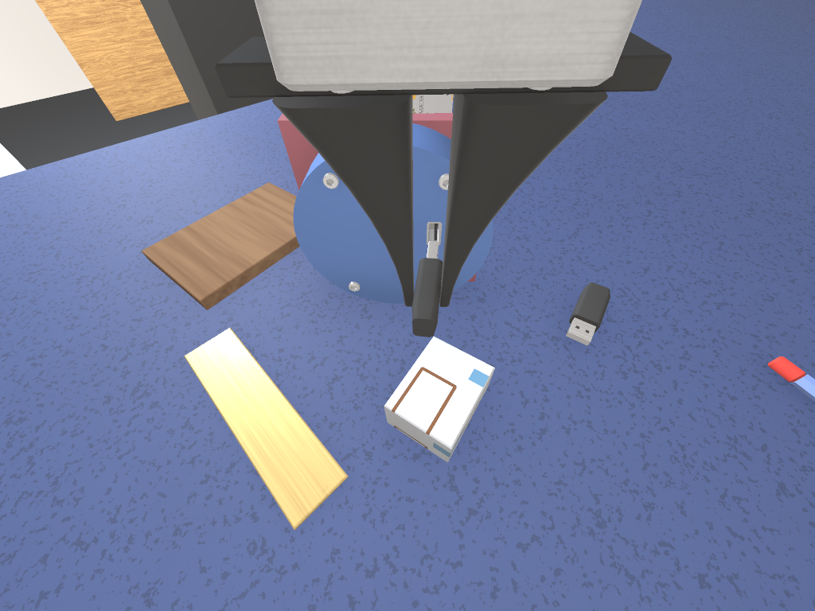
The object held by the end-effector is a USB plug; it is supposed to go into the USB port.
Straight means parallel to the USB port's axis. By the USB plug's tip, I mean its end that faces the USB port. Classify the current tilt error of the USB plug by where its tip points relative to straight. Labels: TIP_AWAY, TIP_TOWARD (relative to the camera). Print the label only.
TIP_TOWARD
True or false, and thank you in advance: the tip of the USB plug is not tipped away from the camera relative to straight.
True
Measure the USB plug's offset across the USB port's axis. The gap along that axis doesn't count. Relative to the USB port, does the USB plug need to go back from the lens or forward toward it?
Back from the lens, 1.5 mm.
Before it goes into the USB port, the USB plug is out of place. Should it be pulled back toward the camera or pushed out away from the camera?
Pushed out
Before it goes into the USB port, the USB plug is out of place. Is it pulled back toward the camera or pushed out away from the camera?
Pulled back
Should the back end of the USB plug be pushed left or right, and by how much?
Right, 5°
